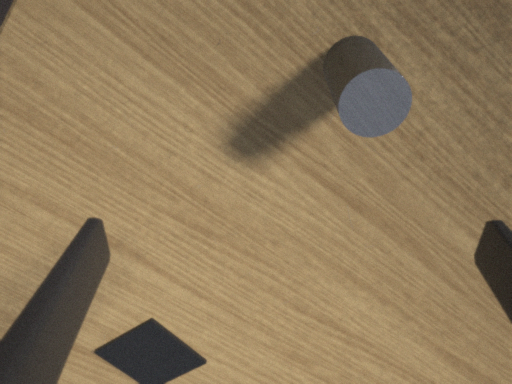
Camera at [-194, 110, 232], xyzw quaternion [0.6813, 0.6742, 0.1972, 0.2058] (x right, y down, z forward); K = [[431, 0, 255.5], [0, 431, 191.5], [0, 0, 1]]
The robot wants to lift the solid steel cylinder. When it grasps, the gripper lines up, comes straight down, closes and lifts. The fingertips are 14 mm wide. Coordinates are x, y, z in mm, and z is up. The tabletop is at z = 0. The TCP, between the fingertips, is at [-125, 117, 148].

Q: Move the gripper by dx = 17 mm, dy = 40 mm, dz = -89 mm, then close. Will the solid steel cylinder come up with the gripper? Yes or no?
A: No

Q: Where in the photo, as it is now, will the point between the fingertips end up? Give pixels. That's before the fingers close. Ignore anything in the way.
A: [369, 138]
